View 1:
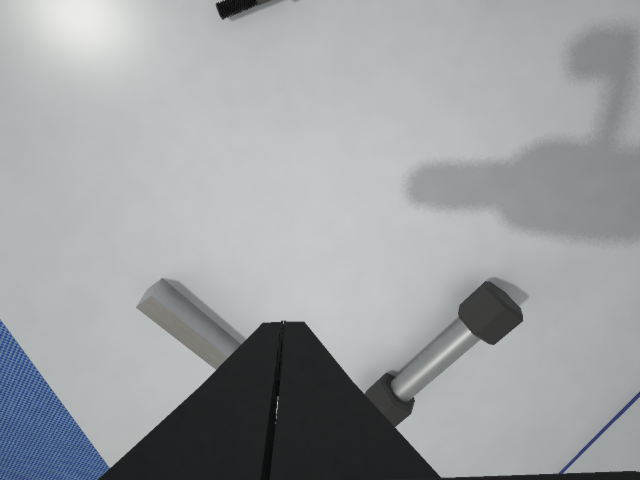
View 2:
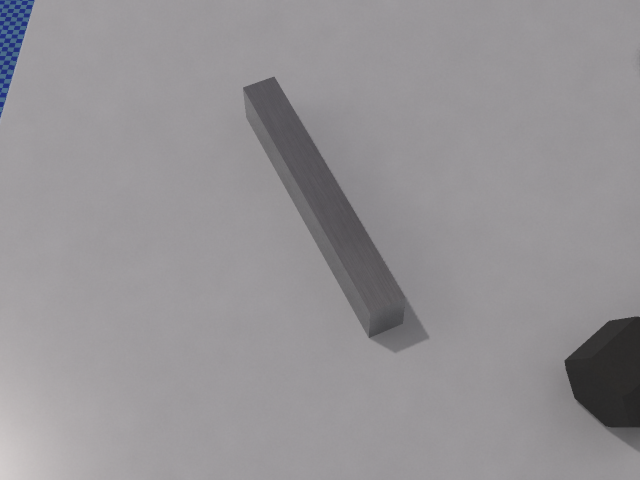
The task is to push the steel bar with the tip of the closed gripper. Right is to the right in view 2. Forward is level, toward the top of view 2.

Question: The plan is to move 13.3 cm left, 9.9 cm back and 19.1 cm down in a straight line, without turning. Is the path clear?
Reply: No
